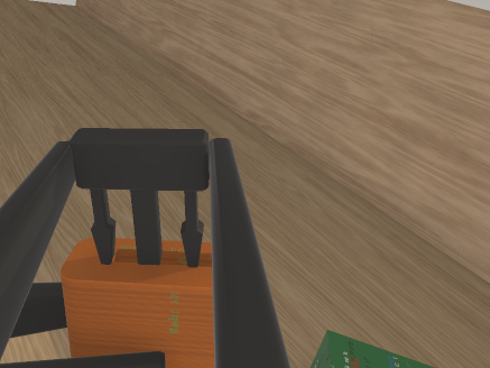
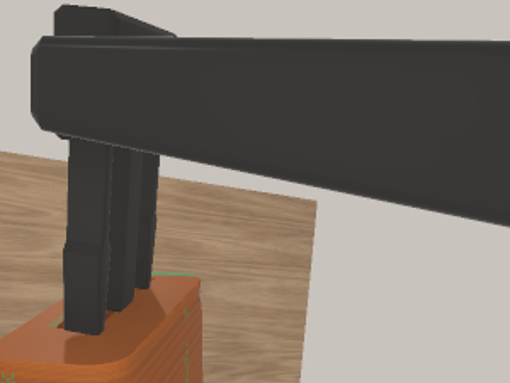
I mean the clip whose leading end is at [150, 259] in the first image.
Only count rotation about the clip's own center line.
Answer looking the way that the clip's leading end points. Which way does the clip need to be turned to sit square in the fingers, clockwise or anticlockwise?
Anticlockwise
